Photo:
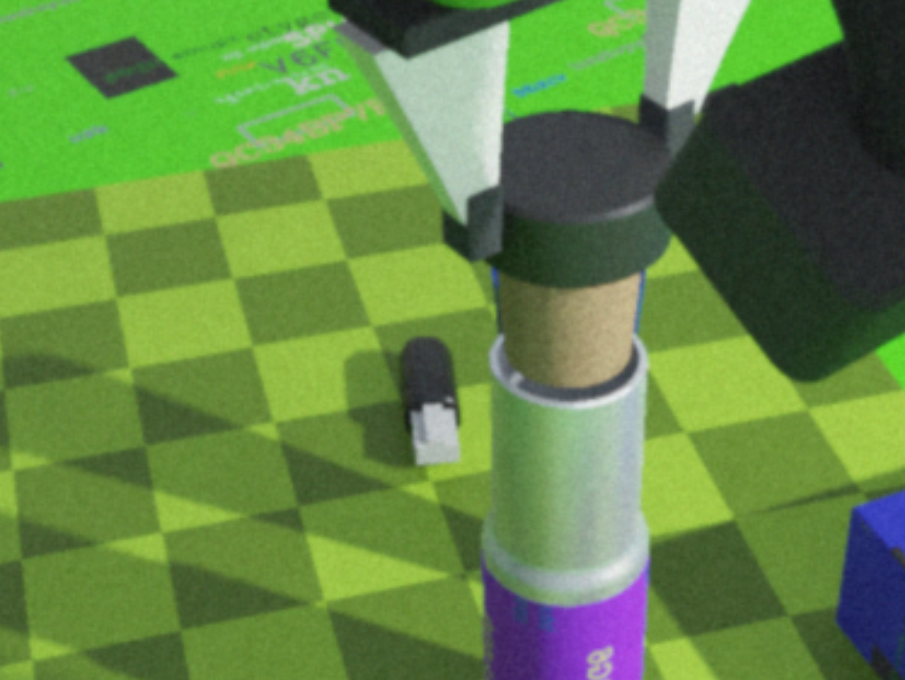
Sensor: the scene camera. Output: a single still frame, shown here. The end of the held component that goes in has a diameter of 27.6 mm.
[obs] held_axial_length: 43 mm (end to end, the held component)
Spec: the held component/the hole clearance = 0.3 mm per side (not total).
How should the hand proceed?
It's lined up and straight, so slide it straight in.

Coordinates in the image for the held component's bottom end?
(567, 348)

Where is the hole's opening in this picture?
(568, 356)

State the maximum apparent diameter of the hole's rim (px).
143 px

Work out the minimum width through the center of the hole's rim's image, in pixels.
87 px

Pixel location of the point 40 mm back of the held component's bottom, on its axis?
(570, 174)

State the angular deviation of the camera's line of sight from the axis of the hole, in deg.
52 deg

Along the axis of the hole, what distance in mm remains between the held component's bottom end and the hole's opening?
1.9 mm

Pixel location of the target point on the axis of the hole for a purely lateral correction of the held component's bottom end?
(568, 348)
